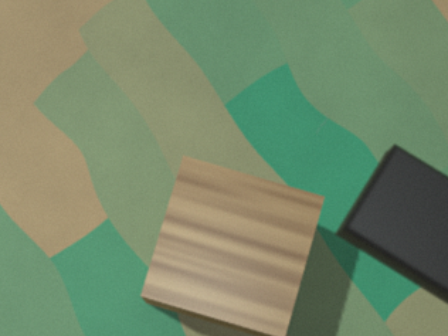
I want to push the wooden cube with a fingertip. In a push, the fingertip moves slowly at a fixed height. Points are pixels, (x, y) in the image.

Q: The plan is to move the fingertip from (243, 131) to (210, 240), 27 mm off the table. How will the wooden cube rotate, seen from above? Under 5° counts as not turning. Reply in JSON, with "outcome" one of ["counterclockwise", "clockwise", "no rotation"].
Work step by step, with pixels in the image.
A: In the image, it goes mostly down.
The center of mass is at (229, 253).
The push's line passes left of the center of mass.
Pushing down, left of the center of mass, turns it counterclockwise.
Answer: {"outcome": "counterclockwise"}
